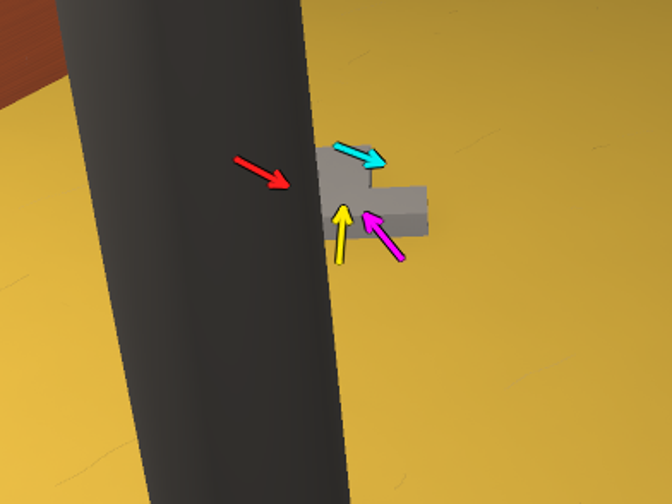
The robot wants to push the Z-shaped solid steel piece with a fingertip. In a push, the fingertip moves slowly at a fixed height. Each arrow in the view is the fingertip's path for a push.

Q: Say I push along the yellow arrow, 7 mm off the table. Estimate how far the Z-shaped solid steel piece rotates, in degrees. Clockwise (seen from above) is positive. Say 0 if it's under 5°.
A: 0

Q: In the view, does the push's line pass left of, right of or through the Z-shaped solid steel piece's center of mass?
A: Through it

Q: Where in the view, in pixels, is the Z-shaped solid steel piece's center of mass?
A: [345, 190]

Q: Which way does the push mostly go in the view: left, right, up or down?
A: up
